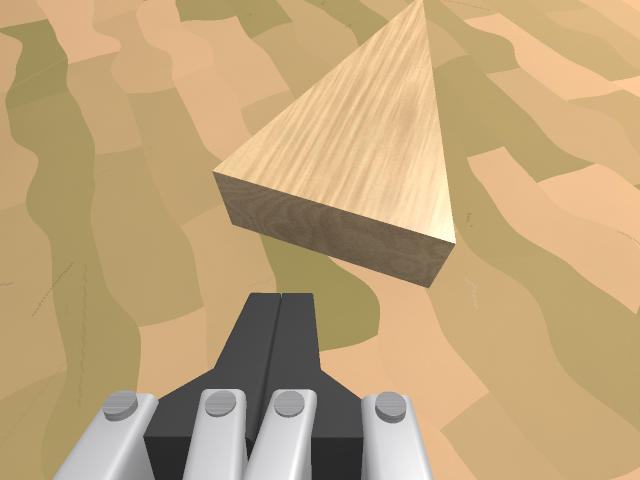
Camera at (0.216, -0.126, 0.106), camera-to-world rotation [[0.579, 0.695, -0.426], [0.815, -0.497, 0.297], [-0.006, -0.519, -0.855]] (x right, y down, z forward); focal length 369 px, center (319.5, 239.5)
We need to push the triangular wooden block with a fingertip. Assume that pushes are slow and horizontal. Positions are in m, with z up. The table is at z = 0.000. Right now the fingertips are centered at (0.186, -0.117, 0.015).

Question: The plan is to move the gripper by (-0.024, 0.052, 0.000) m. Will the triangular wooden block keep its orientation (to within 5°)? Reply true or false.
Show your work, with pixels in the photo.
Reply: The push goes from (282, 325) to (378, 174).
In the photo, it goes mostly up.
The center of mass is at (364, 144).
The push's line passes right of the center of mass.
Pushing up, right of the center of mass, turns it counterclockwise.
Answer: false

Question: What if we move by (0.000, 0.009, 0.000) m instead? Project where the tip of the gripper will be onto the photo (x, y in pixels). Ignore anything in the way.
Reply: (313, 304)

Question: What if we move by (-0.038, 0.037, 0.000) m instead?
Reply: (314, 168)

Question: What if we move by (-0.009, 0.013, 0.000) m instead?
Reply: (306, 273)

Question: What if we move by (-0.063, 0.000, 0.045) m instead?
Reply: (111, 33)

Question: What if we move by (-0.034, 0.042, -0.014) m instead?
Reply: (335, 194)
